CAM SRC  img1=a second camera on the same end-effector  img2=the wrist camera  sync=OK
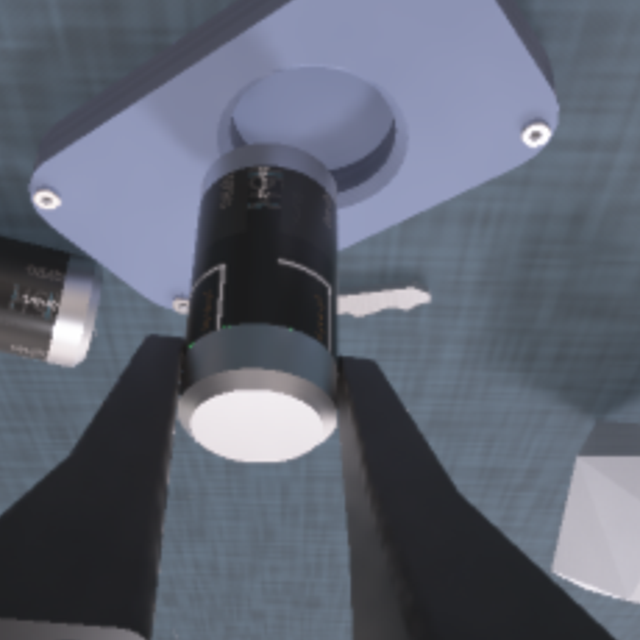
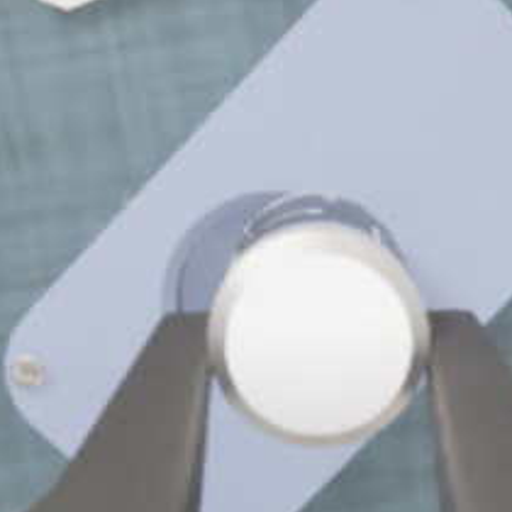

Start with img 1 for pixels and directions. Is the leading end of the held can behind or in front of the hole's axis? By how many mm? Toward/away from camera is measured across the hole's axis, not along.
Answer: Behind, 4.4 mm
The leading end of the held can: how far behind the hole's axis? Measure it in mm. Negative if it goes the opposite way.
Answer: 4.4
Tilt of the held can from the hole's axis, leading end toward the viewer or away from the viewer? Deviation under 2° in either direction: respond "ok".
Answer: ok
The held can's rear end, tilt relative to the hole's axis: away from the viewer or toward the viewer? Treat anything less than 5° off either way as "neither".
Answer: neither
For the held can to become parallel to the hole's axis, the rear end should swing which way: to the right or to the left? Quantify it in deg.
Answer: 0°
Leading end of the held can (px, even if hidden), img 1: x=269, y=187
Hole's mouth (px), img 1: x=312, y=144
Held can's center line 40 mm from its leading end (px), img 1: x=259, y=384
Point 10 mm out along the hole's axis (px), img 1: x=311, y=187
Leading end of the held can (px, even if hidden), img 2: x=317, y=273
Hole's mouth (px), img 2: x=274, y=304
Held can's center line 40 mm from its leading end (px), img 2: x=318, y=331
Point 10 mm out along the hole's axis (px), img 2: x=271, y=316
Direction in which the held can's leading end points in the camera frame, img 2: [-0.02, -0.25, 0.97]
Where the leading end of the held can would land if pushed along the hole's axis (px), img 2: x=317, y=267
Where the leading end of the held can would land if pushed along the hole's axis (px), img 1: x=271, y=162
